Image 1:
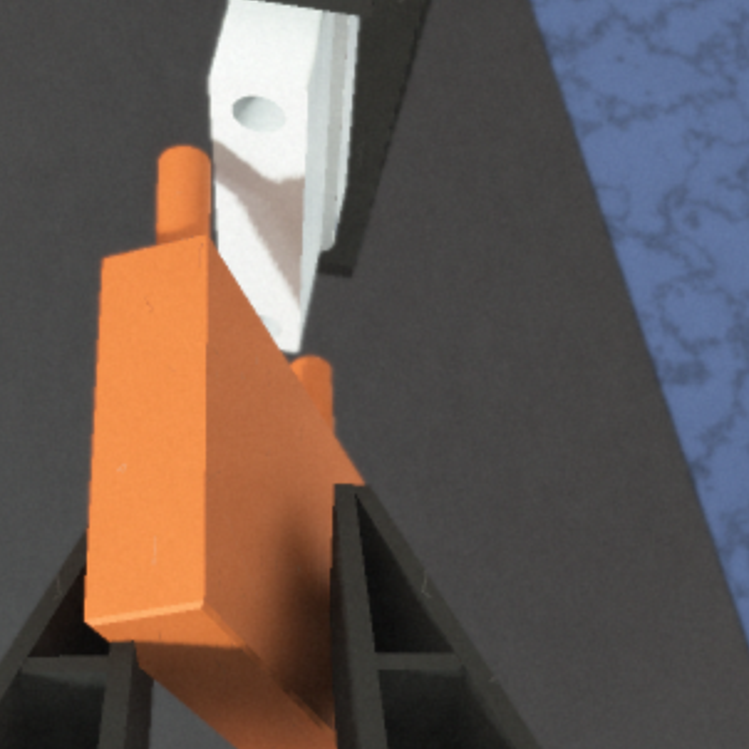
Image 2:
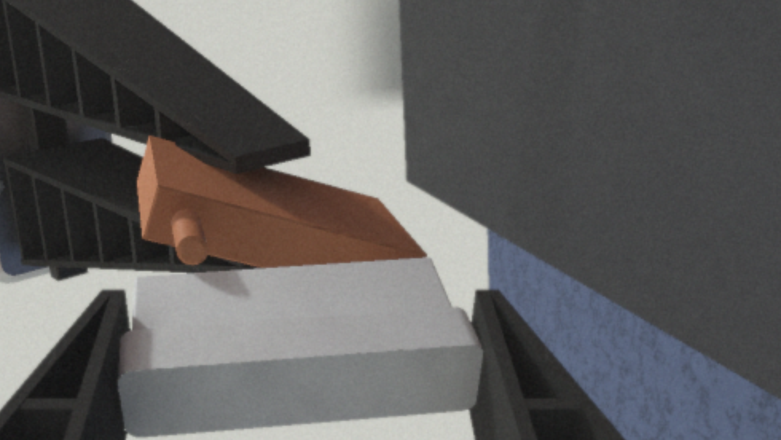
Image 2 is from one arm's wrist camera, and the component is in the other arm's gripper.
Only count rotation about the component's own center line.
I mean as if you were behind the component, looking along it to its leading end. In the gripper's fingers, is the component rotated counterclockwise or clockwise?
Counterclockwise
